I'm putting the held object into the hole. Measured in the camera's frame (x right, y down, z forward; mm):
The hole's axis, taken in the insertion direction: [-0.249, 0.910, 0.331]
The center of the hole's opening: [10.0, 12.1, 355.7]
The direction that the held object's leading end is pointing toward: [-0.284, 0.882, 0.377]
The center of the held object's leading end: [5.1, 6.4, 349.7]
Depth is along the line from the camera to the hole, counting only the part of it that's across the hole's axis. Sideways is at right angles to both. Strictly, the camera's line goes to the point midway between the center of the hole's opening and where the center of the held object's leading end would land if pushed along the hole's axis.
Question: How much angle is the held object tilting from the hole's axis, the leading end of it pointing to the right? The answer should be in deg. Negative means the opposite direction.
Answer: -2
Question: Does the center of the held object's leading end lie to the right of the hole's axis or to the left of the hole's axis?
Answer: left
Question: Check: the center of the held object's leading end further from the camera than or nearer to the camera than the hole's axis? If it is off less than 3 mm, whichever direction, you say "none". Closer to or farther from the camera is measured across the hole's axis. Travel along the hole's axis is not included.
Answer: nearer
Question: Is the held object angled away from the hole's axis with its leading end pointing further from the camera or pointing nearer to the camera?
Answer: further
